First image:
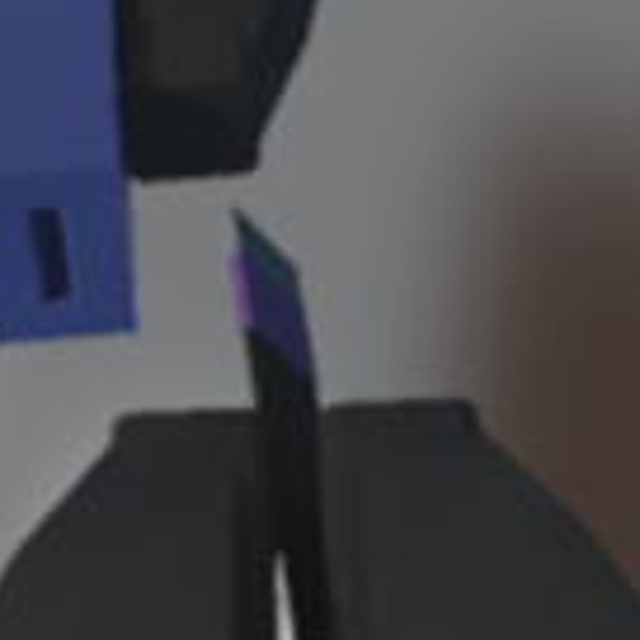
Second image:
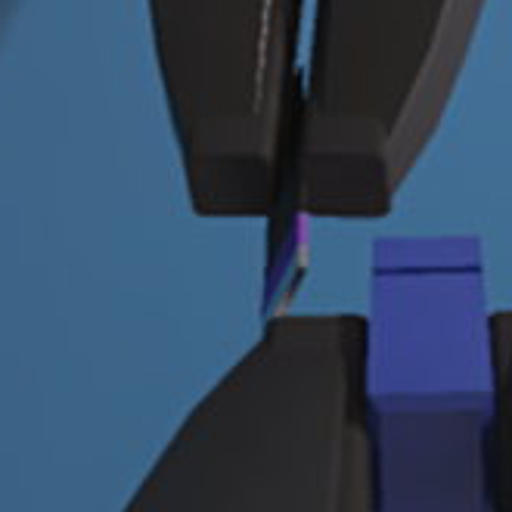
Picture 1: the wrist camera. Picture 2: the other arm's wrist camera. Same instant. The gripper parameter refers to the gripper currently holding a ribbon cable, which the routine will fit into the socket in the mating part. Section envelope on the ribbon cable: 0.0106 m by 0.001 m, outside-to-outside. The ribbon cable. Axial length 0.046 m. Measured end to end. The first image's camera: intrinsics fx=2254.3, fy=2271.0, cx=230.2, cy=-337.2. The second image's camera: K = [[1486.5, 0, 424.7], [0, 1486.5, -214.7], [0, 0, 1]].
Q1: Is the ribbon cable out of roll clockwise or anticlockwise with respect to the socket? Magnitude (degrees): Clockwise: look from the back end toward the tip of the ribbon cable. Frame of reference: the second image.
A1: 26 degrees anticlockwise

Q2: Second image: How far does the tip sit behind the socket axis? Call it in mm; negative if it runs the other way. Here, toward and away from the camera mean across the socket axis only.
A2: -0.4

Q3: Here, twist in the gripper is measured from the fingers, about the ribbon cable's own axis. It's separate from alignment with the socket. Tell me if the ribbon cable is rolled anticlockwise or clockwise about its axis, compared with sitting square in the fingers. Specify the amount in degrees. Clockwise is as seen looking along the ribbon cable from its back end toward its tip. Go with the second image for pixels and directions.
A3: 26 degrees anticlockwise

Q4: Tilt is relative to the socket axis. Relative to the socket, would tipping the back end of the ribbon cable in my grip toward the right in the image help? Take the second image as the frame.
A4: Yes

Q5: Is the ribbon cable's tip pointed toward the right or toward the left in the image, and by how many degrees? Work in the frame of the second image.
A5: Toward the right, 4°

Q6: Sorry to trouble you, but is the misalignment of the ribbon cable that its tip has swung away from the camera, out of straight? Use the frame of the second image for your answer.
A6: No

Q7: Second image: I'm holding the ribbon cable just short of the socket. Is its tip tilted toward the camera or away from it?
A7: Toward the camera.
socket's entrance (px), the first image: [53, 259]
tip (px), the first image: [259, 237]
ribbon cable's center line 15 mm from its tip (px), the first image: [291, 423]
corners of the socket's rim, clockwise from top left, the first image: [29, 212], [60, 209], [75, 304], [45, 306]
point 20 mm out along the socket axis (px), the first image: [56, 510]
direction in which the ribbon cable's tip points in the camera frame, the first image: [-0.14, -0.67, 0.73]
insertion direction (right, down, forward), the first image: [-0.07, -0.64, 0.76]
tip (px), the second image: [283, 306]
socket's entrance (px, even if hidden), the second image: [428, 320]
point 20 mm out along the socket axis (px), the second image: [425, 209]
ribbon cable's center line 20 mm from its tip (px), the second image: [285, 203]
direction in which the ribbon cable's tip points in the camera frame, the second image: [0.08, 0.28, -0.96]
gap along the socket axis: 0.7 mm
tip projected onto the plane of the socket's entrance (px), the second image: [283, 311]
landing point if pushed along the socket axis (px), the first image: [258, 228]
